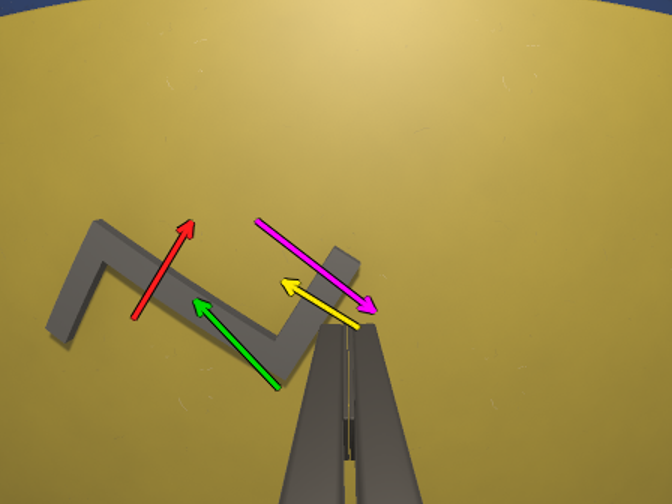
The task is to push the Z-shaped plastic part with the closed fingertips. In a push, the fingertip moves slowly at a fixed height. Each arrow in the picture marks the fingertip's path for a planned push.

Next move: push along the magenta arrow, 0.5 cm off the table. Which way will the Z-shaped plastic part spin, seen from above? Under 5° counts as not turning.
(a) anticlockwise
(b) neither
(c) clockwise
c
